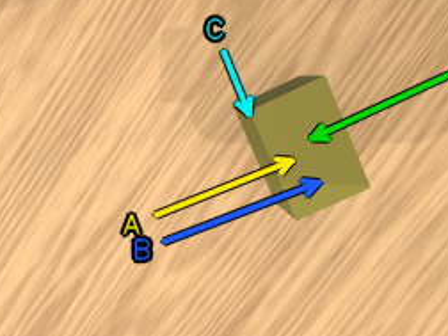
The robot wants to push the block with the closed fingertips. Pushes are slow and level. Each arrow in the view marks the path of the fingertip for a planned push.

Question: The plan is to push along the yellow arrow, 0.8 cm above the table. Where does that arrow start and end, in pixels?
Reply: From [156, 215] to [292, 160]

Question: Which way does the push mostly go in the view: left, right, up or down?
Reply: right

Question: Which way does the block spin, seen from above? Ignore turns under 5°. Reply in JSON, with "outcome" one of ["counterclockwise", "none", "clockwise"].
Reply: {"outcome": "counterclockwise"}
